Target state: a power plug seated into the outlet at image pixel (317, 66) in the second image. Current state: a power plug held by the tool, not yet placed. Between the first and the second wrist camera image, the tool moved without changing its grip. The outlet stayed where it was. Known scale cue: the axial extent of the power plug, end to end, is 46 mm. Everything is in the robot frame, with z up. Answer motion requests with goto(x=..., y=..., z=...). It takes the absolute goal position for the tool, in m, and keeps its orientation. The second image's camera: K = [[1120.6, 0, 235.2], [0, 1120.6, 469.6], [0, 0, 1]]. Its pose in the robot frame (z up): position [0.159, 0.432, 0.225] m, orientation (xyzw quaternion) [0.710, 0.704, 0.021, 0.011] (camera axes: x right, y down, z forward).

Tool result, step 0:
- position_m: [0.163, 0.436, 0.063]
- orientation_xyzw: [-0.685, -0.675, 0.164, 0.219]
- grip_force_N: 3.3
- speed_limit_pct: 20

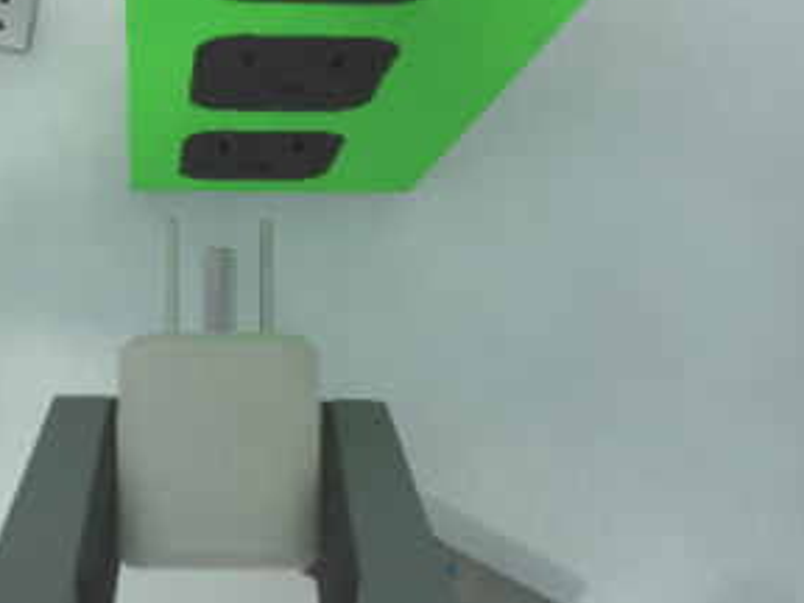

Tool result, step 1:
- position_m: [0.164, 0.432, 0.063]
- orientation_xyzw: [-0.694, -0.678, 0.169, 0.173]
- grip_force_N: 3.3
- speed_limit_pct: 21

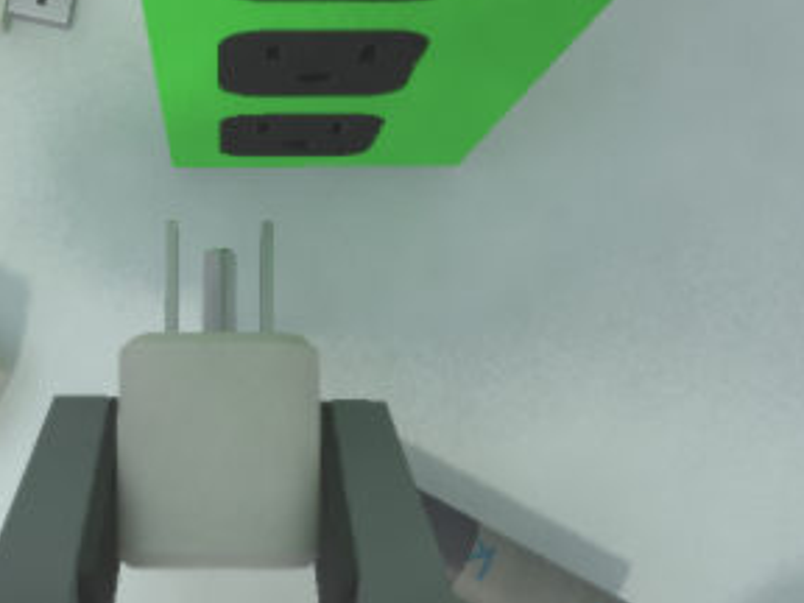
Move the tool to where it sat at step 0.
goto(x=0.163, y=0.436, z=0.063)
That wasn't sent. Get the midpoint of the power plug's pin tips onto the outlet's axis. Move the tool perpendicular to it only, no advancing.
goto(x=0.164, y=0.446, z=0.062)
